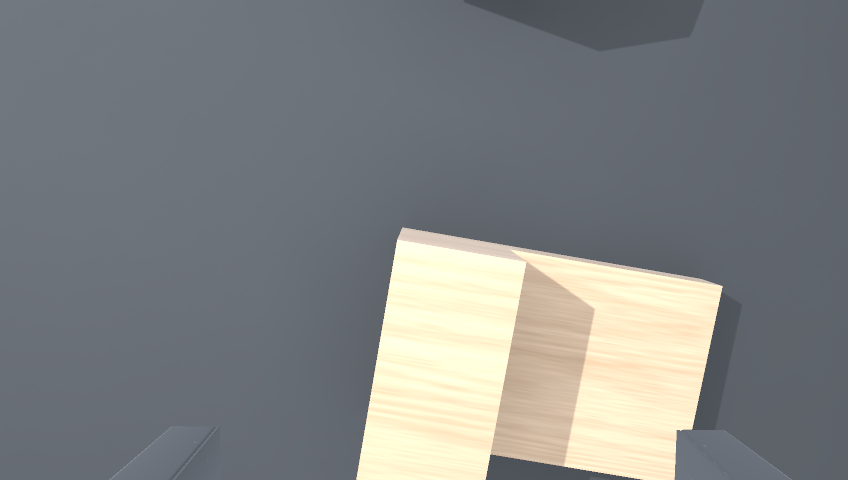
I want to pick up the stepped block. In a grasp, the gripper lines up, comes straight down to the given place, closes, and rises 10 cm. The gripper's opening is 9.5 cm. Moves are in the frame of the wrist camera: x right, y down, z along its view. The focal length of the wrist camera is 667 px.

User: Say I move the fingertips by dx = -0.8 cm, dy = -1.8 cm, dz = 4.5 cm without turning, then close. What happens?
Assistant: It's held firmly, and lifts cleanly.
